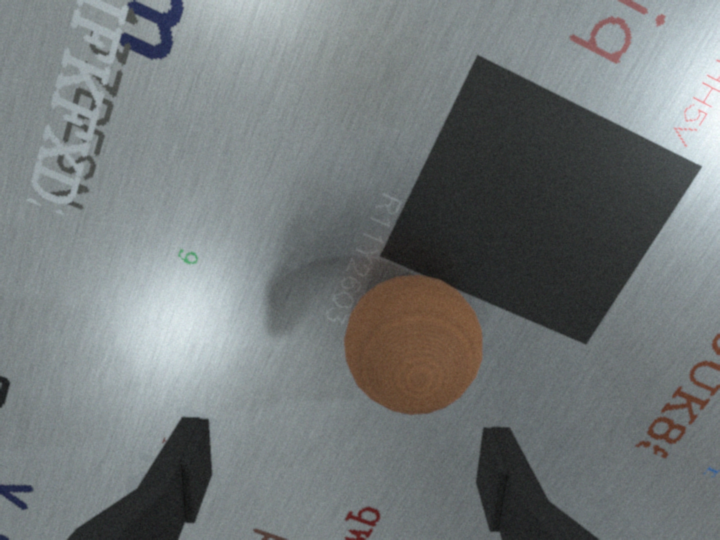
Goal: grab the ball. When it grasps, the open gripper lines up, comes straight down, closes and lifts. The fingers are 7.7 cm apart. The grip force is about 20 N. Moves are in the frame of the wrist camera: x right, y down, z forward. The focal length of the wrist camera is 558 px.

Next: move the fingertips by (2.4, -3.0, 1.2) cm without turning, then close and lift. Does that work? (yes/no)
yes

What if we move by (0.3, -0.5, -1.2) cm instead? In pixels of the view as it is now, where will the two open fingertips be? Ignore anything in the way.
(209, 442) and (498, 451)

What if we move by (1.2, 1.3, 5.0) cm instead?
(277, 438) and (481, 444)

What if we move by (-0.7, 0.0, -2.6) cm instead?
(151, 480) and (471, 490)

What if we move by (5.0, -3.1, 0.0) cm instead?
(385, 338) and (651, 347)

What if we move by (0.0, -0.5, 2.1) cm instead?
(228, 412) and (465, 419)
